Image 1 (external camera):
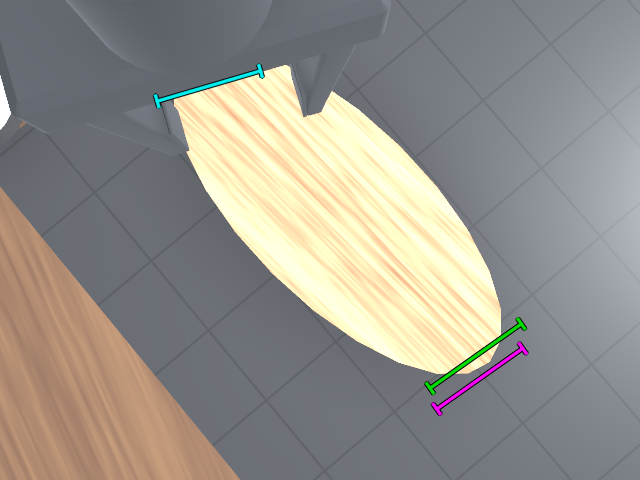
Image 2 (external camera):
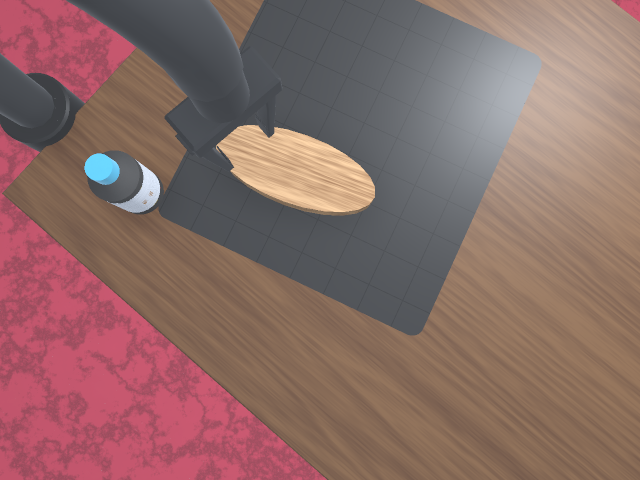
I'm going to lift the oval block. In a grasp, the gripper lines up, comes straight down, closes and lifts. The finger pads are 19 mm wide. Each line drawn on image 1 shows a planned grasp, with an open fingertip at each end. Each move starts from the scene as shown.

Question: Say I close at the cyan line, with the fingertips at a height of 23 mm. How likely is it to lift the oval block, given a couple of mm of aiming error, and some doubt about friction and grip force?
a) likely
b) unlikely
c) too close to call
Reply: b

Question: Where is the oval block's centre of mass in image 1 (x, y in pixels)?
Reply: [335, 212]

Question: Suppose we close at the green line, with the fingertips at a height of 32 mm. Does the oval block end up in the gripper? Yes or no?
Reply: No
